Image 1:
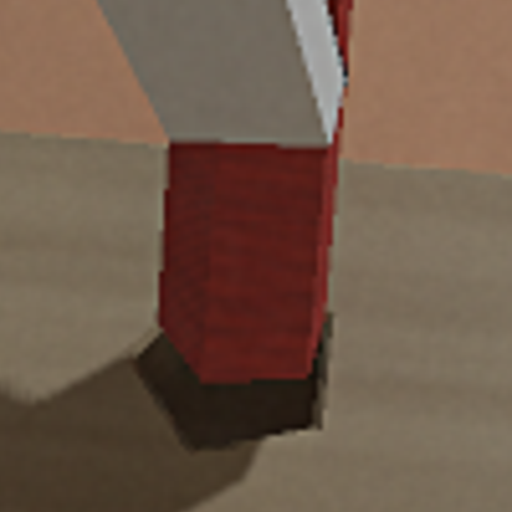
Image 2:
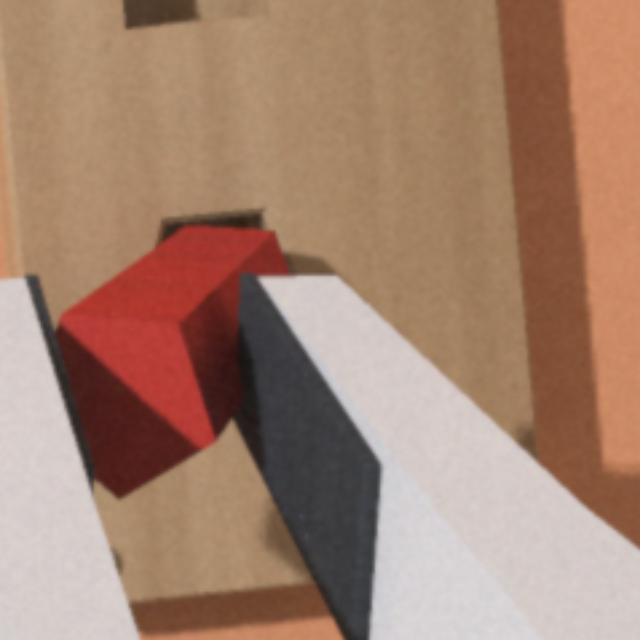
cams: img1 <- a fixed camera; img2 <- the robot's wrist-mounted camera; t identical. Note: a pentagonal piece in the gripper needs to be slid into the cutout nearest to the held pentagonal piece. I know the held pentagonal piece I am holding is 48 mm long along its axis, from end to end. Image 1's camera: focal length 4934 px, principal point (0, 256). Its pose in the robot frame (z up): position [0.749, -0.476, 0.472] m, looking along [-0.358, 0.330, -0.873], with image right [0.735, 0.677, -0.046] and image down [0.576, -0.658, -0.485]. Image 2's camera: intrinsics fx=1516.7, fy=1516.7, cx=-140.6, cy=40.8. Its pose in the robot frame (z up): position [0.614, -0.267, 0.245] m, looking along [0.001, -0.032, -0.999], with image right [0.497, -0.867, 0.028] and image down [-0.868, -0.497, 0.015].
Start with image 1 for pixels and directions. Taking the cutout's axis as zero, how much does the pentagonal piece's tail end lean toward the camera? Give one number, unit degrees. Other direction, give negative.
-25
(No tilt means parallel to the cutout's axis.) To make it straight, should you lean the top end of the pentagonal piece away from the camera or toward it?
toward
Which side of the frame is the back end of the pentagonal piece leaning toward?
Right
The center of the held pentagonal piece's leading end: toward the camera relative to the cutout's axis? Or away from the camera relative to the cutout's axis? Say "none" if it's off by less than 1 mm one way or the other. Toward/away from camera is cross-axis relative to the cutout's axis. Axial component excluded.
none
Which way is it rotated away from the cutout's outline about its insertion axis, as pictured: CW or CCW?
CW
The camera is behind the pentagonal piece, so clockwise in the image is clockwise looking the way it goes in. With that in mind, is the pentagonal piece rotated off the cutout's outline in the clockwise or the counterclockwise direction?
It's rotated off in the clockwise direction.
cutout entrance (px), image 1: (236, 362)
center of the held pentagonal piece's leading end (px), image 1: (244, 336)
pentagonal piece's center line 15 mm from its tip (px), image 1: (255, 198)
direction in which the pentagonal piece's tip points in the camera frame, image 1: [-0.03, 0.81, 0.58]
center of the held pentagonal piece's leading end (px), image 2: (230, 287)
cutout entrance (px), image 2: (222, 286)
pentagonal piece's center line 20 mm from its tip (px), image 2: (192, 326)
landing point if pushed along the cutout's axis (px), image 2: (219, 280)
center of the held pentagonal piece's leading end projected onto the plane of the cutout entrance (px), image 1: (244, 360)
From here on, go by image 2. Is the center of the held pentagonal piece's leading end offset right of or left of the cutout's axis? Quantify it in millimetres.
left, 0.4 mm
